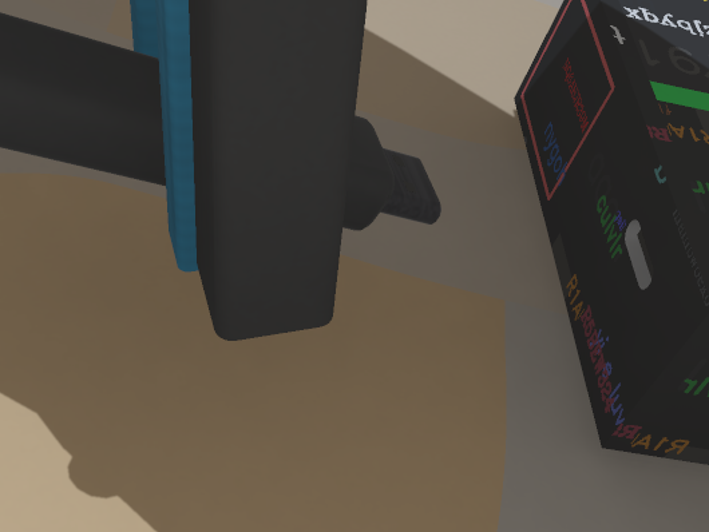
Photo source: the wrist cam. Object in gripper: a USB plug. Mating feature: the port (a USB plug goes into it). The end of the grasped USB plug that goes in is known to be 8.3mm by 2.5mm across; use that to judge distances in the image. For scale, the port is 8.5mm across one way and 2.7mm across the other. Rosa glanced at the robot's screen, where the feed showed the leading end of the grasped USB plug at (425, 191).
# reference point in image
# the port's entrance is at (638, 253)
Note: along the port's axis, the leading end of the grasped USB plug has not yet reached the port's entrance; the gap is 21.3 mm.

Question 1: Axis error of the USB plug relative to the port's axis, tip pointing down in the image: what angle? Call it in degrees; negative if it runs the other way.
2.9
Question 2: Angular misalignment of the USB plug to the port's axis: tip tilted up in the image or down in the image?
down
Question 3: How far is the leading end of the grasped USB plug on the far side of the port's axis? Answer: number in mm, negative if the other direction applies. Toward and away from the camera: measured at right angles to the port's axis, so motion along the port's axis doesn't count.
2.9
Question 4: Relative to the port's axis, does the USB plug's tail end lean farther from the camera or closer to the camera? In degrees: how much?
18.3° closer
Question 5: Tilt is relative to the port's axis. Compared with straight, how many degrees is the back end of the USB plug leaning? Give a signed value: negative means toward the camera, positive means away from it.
-18.3°
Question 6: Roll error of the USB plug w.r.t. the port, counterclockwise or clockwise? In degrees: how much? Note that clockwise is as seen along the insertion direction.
1.4° counterclockwise
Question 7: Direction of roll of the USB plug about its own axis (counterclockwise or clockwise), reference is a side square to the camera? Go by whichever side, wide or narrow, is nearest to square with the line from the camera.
clockwise
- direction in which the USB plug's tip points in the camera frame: [0.88, 0.14, 0.46]
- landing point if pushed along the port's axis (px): (629, 230)
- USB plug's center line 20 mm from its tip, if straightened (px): (220, 151)
